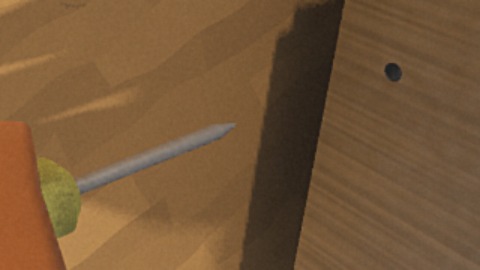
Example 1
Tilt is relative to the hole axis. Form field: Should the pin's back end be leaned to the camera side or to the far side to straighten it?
The back end should be leaned 4° to the camera side.

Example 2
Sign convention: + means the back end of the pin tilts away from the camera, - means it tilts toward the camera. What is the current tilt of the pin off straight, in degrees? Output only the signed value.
+4

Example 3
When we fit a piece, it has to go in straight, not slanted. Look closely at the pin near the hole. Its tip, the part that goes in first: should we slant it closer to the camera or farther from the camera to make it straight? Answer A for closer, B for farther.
B

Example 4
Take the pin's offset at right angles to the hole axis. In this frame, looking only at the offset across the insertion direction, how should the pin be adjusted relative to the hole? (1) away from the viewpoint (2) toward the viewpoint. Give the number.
1

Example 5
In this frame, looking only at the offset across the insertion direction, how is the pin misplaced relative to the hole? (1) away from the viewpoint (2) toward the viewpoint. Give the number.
2

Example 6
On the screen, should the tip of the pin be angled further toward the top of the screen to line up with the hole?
No

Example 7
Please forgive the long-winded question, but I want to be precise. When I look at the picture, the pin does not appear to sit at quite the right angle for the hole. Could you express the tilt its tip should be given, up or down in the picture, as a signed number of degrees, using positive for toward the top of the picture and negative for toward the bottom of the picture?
-5°

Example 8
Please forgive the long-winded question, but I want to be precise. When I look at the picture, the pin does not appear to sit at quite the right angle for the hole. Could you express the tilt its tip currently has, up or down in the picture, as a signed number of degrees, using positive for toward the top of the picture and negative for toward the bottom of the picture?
+5°

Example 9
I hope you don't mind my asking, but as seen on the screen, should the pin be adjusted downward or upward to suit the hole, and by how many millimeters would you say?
Upward, 1.0 mm

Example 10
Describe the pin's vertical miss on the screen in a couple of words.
Too far down

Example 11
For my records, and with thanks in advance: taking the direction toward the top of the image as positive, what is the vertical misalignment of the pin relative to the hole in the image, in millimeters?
-1.0 mm
